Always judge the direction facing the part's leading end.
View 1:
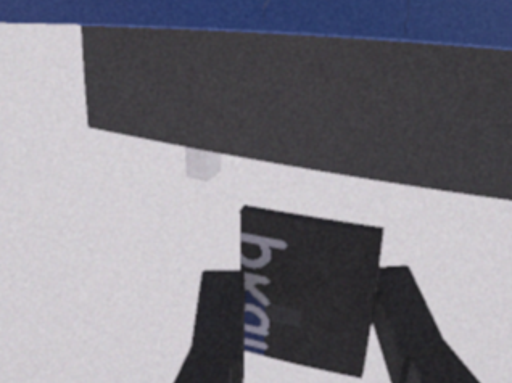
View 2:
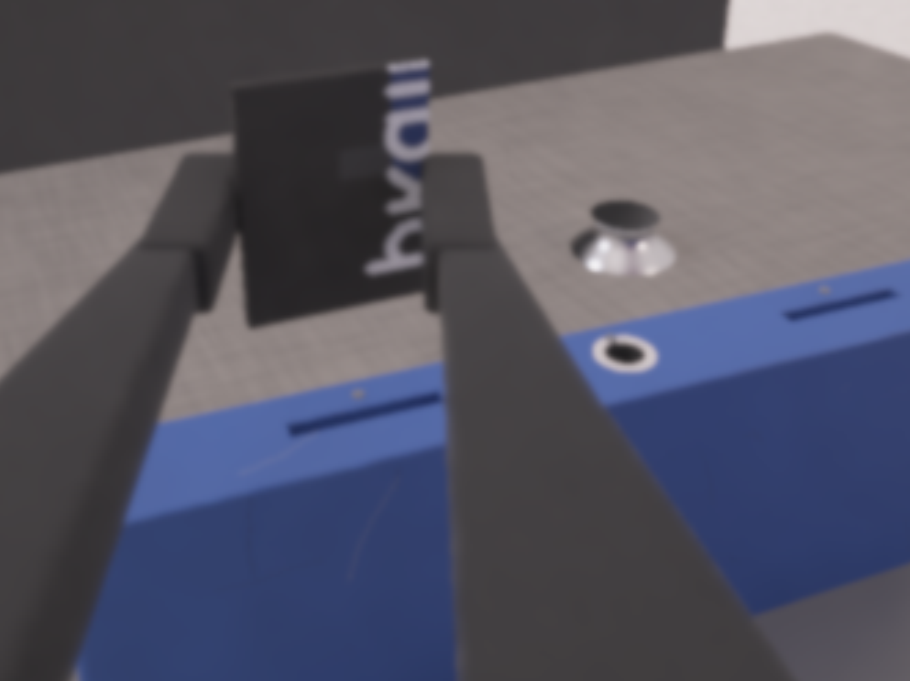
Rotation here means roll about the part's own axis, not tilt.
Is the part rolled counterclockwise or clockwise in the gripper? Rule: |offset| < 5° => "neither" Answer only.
clockwise

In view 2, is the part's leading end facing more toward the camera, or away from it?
away
